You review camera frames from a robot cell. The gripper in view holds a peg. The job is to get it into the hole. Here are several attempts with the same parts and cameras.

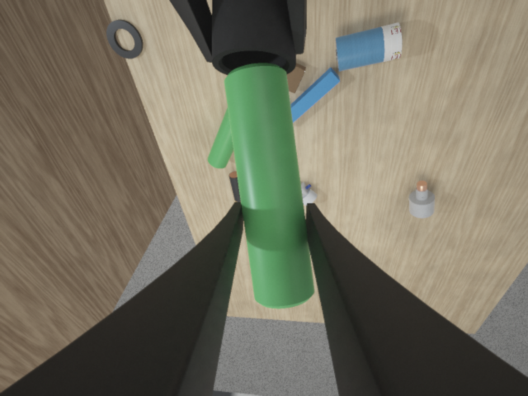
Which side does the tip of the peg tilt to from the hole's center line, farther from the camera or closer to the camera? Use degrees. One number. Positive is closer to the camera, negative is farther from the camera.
-1
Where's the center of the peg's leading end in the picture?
(254, 74)
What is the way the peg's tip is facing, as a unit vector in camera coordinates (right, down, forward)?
[-0.13, -0.99, -0.05]

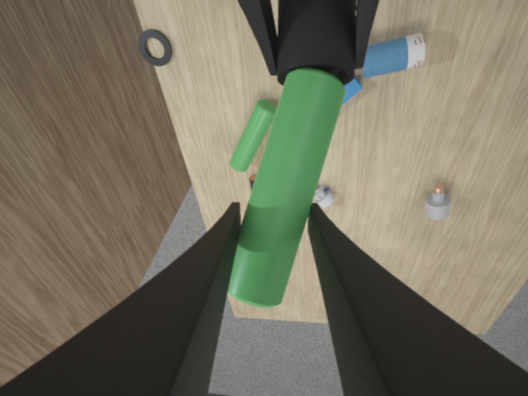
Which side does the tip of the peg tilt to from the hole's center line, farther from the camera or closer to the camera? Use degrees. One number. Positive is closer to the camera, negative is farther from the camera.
-5
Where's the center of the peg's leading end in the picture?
(316, 81)
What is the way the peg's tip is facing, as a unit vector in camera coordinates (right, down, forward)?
[0.29, -0.96, 0.01]

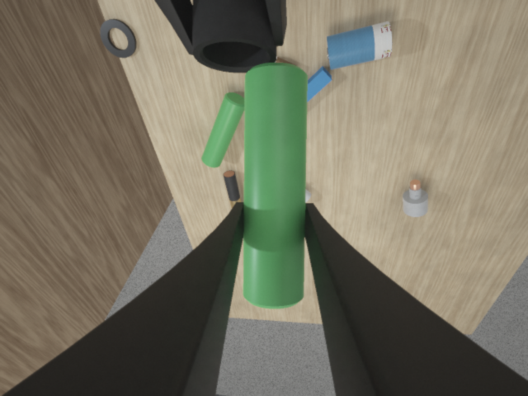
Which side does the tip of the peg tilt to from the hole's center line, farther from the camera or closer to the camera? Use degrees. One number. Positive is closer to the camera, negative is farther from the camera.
0
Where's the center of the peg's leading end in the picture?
(276, 73)
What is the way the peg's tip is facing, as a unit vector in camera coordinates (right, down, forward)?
[0.01, -1.00, -0.04]

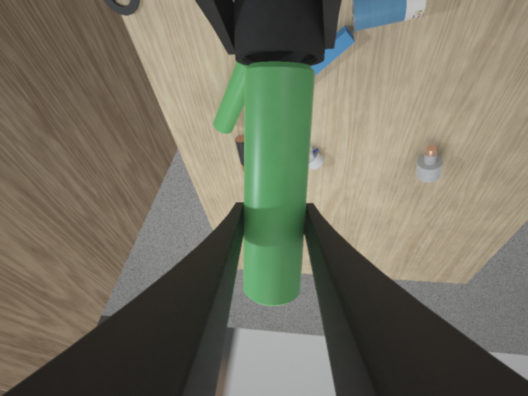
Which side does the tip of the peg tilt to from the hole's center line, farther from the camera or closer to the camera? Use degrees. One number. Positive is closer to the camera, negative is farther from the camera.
3
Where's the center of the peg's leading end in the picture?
(280, 66)
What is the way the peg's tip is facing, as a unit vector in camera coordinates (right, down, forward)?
[0.03, -0.96, -0.28]

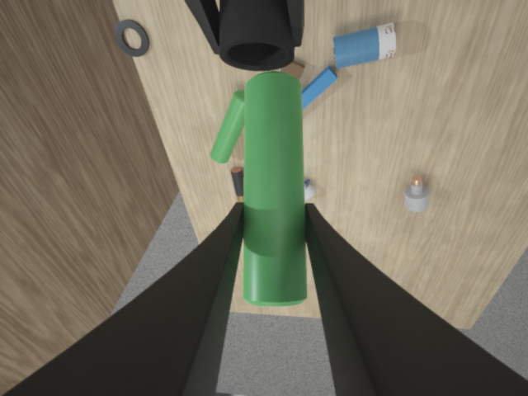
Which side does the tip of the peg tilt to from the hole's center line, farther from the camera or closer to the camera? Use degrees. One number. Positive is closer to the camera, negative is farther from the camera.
-13
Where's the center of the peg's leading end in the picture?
(273, 85)
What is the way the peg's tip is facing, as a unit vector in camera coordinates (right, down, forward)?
[-0.01, -0.98, 0.17]

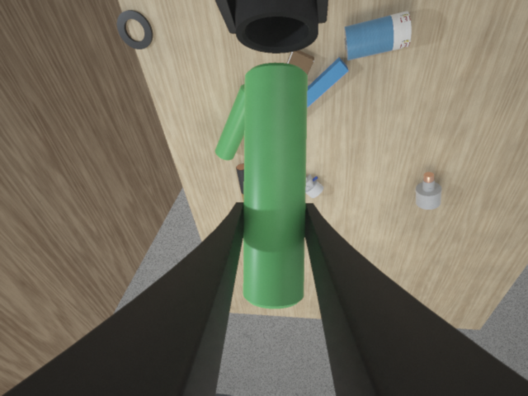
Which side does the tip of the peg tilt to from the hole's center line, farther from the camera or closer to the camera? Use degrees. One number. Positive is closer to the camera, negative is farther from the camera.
0
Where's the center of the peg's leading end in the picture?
(276, 73)
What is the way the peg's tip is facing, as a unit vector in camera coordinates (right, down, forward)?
[0.01, -1.00, -0.04]

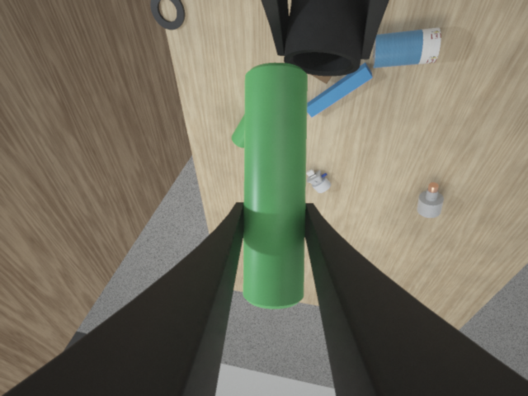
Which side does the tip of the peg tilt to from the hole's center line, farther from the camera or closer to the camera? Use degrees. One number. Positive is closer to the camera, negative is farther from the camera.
-4
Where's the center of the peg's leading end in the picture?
(276, 73)
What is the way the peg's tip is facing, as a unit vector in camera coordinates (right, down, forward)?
[0.01, -1.00, -0.04]

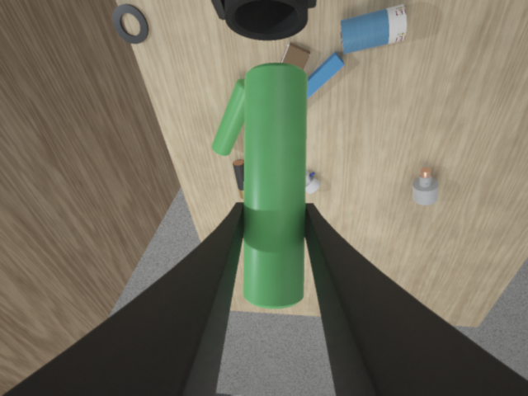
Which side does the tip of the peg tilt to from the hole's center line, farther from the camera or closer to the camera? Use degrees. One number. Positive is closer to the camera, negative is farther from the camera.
0
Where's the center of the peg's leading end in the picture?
(276, 73)
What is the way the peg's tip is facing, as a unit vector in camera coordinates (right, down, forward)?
[0.01, -1.00, -0.04]
